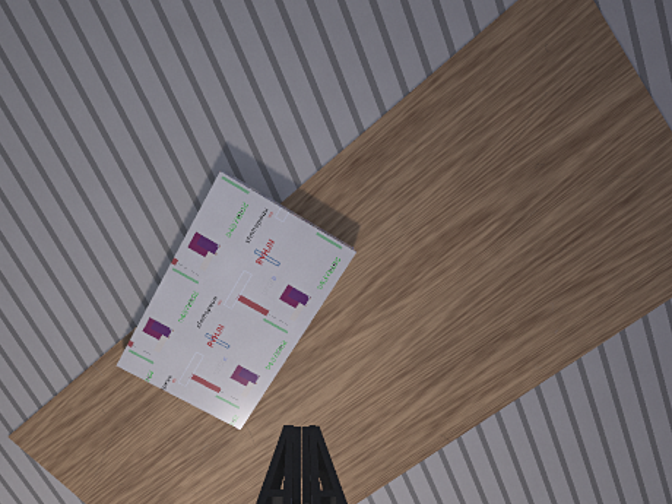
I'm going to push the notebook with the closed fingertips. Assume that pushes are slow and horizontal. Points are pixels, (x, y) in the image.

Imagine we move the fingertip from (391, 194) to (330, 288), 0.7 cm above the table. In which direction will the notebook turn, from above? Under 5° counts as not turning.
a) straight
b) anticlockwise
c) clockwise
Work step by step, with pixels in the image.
In the image, it goes mostly down.
The center of mass is at (232, 307).
The push's line passes right of the center of mass.
Pushing down, right of the center of mass, turns it clockwise.
Answer: c
